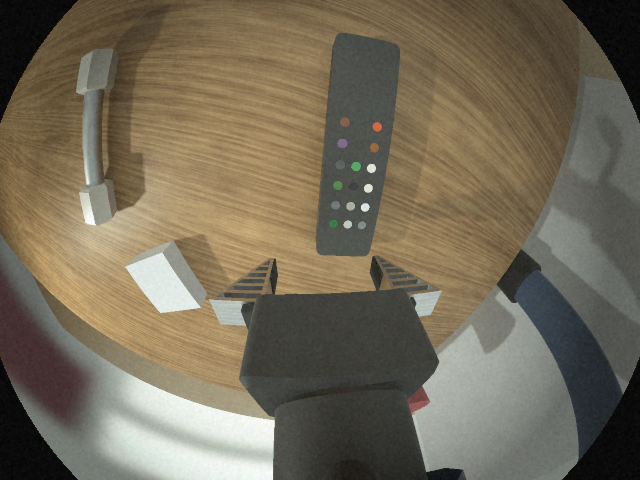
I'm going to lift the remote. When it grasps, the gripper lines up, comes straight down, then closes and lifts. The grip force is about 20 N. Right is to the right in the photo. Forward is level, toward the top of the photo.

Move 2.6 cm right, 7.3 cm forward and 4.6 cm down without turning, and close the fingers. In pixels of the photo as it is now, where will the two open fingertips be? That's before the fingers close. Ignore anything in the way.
(311, 148) and (395, 152)

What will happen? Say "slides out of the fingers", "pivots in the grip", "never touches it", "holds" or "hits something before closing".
holds

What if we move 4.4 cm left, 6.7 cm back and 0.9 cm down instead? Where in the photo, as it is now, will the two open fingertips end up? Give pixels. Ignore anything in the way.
(242, 317) and (311, 318)

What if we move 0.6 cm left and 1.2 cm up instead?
(266, 277) and (367, 275)
